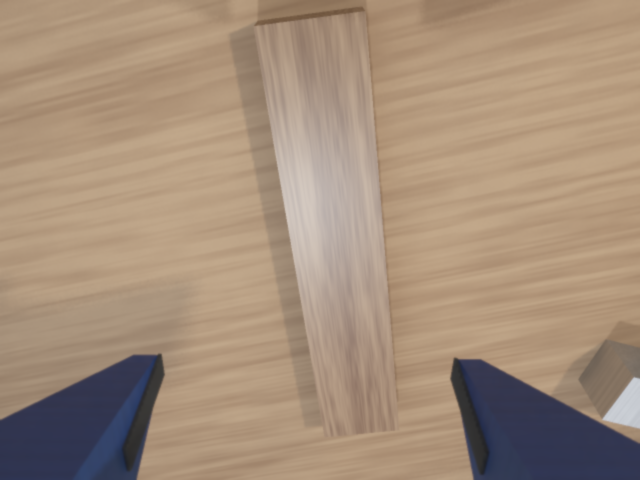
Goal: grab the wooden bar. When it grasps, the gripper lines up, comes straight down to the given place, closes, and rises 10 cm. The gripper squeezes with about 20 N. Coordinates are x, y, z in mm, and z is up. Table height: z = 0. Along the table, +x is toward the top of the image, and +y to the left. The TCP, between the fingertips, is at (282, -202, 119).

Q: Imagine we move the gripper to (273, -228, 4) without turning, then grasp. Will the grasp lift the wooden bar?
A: No.

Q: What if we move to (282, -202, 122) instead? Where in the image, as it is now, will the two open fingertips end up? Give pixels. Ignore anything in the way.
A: (160, 373) and (454, 377)

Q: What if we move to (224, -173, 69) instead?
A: (137, 394) and (319, 396)

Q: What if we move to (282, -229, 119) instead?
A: (286, 363) and (573, 367)
